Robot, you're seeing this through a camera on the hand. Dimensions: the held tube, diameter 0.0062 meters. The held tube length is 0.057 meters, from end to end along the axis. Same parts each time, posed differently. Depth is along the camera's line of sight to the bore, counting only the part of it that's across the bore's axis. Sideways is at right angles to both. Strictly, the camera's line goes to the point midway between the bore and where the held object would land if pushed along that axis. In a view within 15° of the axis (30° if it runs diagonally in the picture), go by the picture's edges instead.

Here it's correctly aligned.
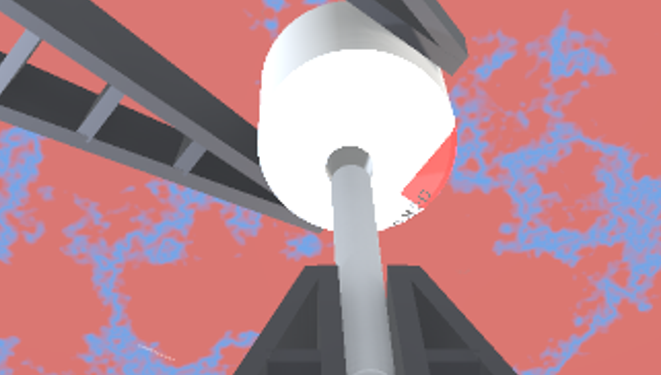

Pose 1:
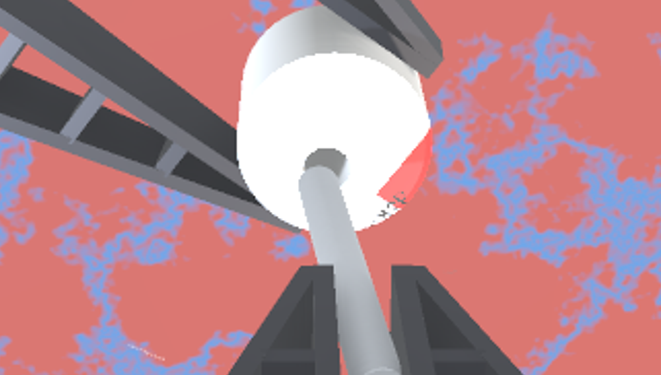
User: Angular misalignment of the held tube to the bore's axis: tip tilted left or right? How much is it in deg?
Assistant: Left, 6 degrees

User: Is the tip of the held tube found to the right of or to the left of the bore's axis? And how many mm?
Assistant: Left, 1.5 mm
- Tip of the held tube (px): [318, 184]
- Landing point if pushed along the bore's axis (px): [317, 158]

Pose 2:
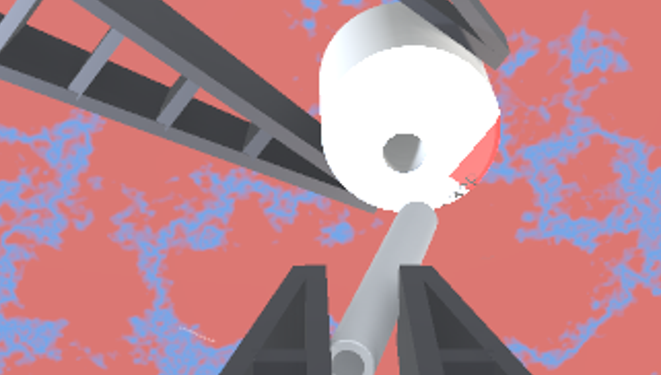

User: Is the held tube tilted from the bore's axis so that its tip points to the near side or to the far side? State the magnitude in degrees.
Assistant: Far side, 11 degrees

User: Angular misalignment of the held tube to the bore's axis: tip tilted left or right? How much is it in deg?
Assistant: Right, 11 degrees
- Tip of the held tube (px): [417, 220]
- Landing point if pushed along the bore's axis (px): [402, 142]

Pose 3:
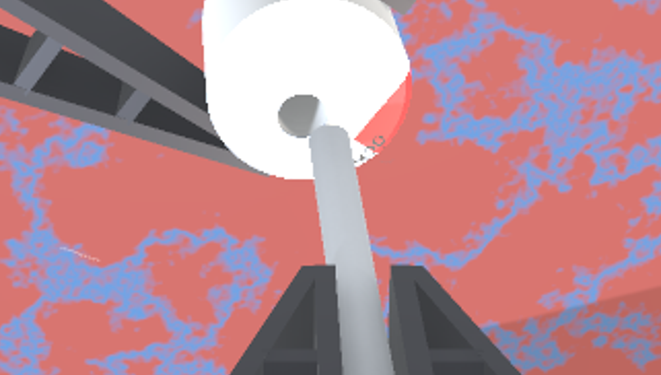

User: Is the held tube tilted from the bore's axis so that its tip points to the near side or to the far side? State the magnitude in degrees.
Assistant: Near side, 5 degrees

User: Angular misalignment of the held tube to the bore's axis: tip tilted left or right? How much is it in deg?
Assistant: Right, 1 degree

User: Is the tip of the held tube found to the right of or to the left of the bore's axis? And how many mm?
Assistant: Right, 3.2 mm
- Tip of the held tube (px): [329, 141]
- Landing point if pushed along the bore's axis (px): [326, 129]

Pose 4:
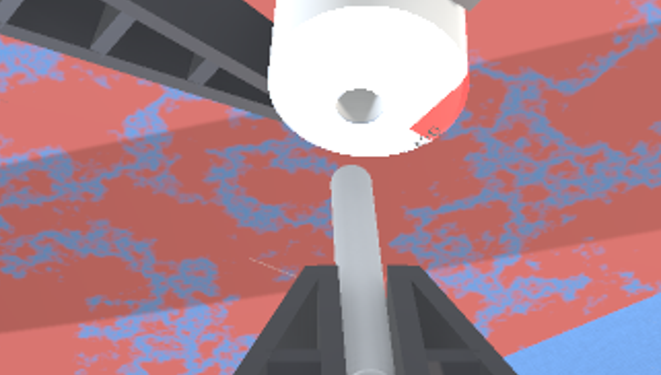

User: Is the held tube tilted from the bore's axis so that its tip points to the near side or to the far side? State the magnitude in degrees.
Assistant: Far side, 21 degrees

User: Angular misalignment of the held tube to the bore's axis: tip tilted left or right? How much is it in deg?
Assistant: Left, 3 degrees

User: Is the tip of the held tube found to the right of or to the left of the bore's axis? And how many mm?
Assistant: Left, 0.9 mm
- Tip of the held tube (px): [351, 183]
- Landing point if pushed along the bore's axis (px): [353, 130]

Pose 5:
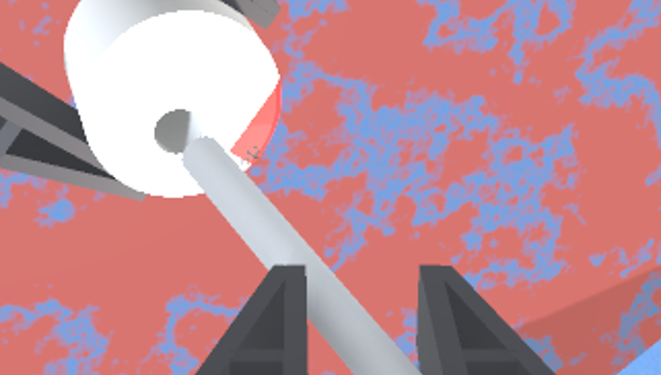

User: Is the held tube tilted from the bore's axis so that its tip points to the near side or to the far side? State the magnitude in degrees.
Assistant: Near side, 14 degrees

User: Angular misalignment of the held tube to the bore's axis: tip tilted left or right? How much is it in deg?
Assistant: Left, 10 degrees

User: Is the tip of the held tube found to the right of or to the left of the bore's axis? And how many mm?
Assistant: Right, 1.6 mm
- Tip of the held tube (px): [200, 154]
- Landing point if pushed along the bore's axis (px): [185, 122]

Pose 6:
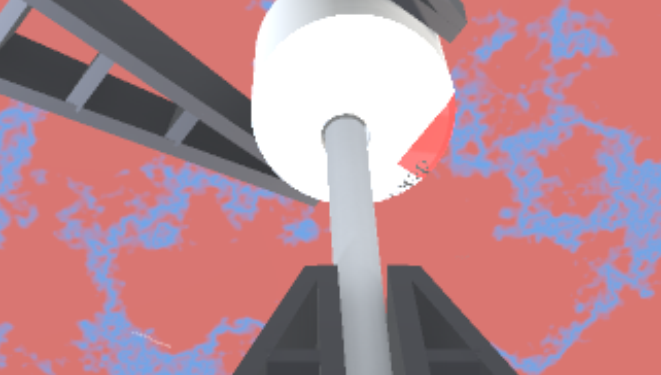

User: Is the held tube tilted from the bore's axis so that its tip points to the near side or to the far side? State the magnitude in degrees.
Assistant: Near side, 13 degrees

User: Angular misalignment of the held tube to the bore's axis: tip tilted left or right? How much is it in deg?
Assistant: 0 degrees
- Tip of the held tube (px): [345, 135]
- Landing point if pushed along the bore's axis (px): [344, 127]

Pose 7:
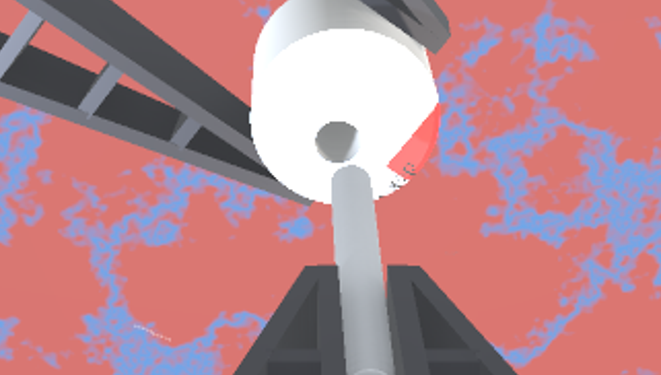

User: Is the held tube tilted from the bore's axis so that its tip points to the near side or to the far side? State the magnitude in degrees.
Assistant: 0 degrees

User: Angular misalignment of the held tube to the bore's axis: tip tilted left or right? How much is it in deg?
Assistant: 0 degrees

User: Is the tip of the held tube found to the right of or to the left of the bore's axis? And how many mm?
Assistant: Right, 1.5 mm
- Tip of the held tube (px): [351, 183]
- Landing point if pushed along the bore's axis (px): [346, 138]
